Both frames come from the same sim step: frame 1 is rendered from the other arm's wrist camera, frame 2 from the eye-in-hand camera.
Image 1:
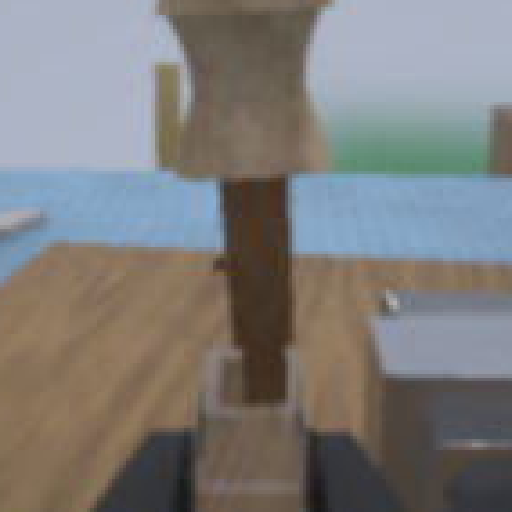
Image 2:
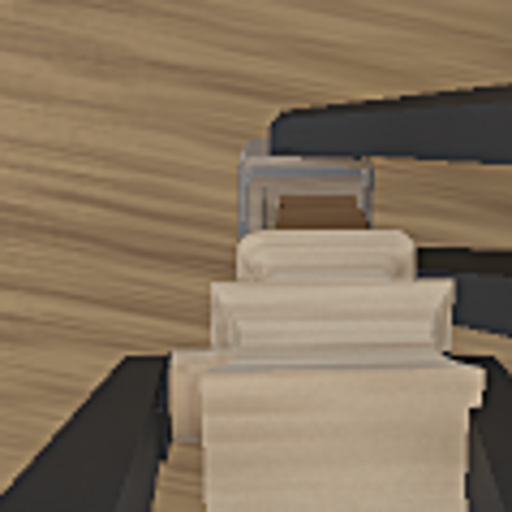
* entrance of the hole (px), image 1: (250, 380)
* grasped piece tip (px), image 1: (265, 383)
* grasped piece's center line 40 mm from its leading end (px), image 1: (248, 74)
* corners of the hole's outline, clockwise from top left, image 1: (224, 358), (276, 358), (278, 403), (222, 403)
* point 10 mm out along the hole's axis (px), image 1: (250, 310)
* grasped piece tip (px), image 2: (317, 212)
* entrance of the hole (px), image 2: (305, 223)
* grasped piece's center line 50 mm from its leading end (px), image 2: (332, 348)
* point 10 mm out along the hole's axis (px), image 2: (305, 242)
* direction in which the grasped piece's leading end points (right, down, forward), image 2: [-0.06, -0.41, 0.91]
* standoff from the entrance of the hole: 0.5 mm
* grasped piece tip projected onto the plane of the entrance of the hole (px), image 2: (317, 211)
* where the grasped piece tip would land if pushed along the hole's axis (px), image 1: (265, 386)
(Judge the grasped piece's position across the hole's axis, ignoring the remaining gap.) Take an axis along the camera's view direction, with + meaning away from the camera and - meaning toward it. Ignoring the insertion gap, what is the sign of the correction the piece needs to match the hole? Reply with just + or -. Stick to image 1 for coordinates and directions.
+
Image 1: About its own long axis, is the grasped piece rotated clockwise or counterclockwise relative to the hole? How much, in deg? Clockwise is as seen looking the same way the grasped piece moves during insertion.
counterclockwise, 1°
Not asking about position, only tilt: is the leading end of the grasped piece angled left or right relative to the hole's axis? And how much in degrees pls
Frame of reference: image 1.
right, 3°
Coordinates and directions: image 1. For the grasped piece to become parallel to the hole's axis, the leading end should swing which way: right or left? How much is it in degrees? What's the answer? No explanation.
left, 3°
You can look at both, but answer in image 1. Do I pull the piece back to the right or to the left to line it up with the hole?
left
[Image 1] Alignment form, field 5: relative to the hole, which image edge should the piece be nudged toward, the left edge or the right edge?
Left edge
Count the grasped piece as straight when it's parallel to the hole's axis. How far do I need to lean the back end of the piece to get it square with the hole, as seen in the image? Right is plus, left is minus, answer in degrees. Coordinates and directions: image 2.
-2°
